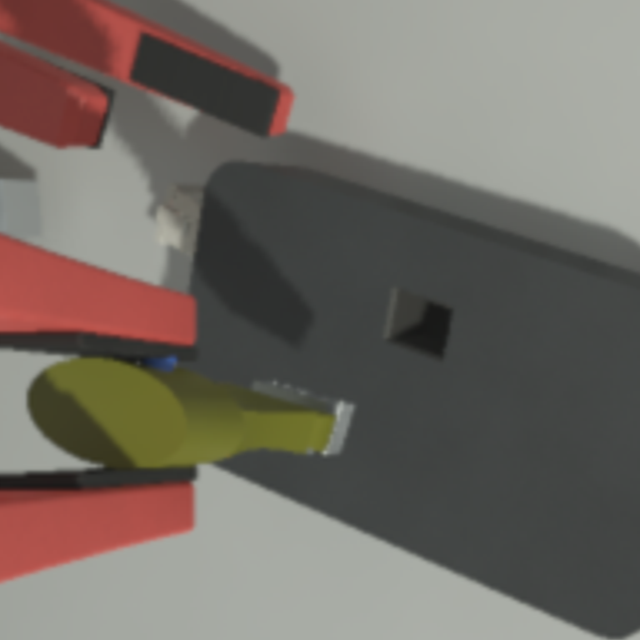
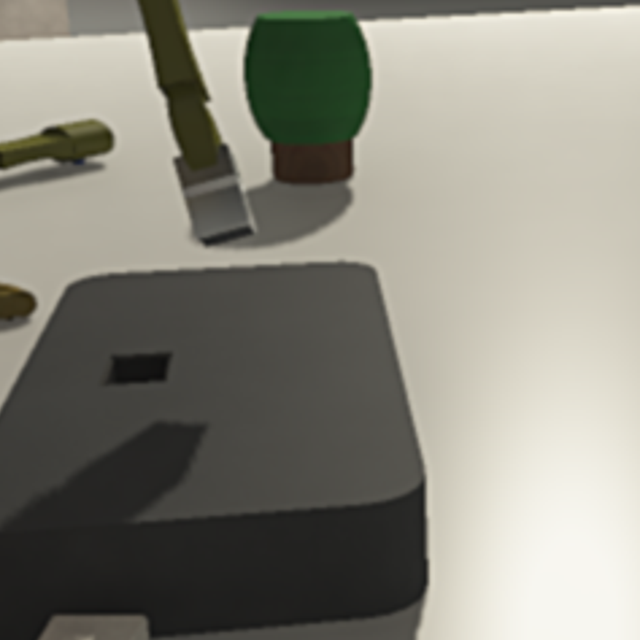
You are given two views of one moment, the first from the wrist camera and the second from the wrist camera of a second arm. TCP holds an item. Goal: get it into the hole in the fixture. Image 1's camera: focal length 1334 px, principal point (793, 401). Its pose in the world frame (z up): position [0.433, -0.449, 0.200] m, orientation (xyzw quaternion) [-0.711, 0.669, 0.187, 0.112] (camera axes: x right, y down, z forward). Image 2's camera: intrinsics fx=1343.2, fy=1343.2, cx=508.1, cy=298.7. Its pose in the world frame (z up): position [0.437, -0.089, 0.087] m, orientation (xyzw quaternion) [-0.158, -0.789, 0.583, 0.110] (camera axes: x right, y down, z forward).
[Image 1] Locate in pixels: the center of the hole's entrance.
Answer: (418, 323)
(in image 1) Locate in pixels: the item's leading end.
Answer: (313, 418)
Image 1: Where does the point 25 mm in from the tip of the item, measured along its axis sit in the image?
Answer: (249, 416)
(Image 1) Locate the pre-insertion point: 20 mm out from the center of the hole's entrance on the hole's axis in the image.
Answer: (334, 328)
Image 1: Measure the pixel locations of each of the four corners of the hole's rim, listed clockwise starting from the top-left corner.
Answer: (395, 290), (450, 309), (441, 358), (386, 337)
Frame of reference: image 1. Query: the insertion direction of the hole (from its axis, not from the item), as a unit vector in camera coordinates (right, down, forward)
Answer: [0.42, -0.09, 0.90]
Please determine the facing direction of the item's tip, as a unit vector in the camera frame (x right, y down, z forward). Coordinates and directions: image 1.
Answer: [0.00, 0.02, 1.00]
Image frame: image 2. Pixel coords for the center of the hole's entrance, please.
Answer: (137, 368)
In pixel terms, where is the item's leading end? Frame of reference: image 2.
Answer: (227, 236)
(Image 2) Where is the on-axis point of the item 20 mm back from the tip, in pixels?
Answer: (191, 111)
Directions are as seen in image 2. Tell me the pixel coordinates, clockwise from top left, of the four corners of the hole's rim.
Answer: (112, 357), (168, 353), (162, 380), (103, 384)
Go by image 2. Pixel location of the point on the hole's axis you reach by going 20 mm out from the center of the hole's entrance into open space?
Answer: (124, 244)
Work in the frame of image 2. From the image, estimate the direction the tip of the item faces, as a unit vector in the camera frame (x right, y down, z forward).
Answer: [0.29, 0.96, -0.04]
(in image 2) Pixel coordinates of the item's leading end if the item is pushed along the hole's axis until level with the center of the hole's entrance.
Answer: (237, 363)
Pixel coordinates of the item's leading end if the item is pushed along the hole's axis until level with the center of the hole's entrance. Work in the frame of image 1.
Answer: (399, 406)
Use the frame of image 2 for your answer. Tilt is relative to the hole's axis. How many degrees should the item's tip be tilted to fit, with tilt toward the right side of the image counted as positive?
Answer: -11°
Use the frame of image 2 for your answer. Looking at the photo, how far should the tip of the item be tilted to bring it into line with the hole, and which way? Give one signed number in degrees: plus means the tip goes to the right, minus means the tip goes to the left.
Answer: -11°
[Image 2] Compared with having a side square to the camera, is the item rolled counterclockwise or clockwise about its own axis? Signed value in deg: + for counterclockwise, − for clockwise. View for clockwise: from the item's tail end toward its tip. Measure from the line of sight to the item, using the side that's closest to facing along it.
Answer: -4
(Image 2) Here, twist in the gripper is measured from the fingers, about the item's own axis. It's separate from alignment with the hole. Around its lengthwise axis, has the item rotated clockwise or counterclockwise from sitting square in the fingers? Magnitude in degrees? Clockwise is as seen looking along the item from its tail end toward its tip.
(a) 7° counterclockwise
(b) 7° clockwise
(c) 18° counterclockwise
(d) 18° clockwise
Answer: d
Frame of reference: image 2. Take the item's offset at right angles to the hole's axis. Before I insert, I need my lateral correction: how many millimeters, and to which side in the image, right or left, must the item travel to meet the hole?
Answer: 15.2 mm, left
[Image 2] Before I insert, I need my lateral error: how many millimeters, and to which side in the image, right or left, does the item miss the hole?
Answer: 15.2 mm, right
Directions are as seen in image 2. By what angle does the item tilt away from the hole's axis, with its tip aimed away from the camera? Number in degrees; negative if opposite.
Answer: -23
